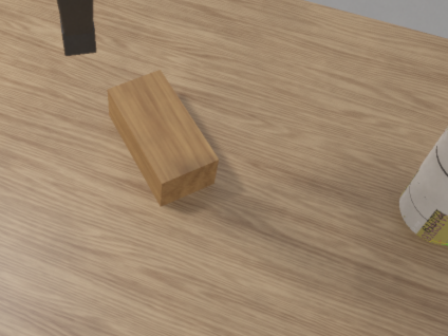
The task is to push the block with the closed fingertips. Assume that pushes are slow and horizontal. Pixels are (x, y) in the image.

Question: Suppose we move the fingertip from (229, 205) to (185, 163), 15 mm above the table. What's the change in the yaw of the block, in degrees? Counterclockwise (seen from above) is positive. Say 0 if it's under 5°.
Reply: 0
